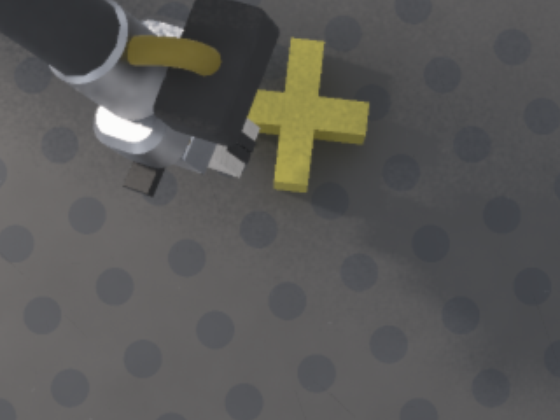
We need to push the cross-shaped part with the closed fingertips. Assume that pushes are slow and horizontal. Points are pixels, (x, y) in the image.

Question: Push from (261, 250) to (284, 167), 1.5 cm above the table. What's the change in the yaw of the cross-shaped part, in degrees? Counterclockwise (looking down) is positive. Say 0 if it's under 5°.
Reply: 0
